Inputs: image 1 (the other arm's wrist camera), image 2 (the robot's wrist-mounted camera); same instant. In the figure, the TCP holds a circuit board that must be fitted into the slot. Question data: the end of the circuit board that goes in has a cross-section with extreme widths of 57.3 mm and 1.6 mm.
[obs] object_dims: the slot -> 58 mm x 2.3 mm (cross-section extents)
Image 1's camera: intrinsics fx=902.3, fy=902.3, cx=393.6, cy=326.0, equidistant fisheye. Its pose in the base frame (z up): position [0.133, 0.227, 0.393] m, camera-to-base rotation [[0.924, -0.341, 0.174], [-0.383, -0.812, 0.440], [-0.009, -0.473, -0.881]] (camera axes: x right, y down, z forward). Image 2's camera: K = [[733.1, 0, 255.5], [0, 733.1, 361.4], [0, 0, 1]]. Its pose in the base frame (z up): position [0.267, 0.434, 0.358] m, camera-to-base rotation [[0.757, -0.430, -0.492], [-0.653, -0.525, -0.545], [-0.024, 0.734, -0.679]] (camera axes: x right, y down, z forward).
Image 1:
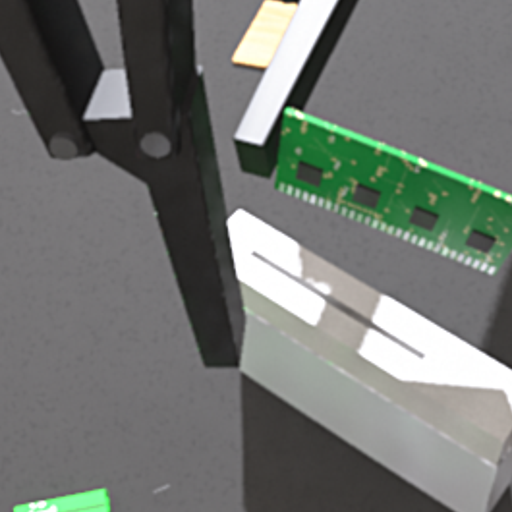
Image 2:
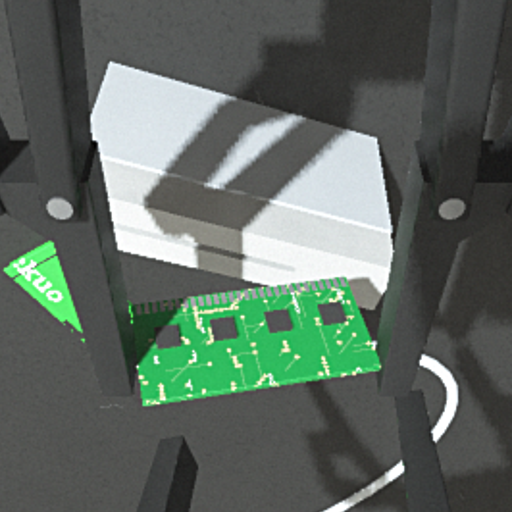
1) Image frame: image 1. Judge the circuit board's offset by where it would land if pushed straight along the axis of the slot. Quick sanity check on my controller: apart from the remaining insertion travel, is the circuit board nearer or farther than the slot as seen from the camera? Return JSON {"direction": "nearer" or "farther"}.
{"direction": "farther"}
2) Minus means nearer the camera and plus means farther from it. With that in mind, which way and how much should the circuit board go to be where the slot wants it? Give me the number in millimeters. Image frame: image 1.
-2.7 mm
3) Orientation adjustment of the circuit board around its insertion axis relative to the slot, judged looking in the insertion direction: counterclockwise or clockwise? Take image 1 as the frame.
clockwise
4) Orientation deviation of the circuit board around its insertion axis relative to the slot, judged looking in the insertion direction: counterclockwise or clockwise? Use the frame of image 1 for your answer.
counterclockwise
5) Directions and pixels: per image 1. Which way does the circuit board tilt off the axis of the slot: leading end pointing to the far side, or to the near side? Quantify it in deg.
7.4° to the far side
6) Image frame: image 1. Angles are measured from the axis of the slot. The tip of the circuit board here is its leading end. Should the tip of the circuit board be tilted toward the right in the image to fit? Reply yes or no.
yes
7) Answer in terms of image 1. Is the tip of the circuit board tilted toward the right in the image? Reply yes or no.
no
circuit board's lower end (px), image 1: [385, 229]
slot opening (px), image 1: [334, 302]
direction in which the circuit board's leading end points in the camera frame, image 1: [-0.18, 0.37, 0.91]
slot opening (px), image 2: [203, 247]
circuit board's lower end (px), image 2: [239, 291]
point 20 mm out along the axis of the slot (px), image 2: [198, 292]
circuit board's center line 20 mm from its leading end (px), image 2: [254, 347]
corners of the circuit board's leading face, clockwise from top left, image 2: [133, 304], [342, 275], [341, 280], [134, 308]
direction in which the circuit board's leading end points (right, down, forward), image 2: [-0.19, -0.75, 0.63]
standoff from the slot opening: 28.6 mm
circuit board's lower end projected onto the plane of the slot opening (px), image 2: [243, 226]
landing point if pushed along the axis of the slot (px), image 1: [386, 289]
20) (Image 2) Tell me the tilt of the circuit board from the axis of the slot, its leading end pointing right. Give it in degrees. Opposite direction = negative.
-12.8
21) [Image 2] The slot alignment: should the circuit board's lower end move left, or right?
left
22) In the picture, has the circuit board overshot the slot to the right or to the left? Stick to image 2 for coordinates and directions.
It has overshot to the right.
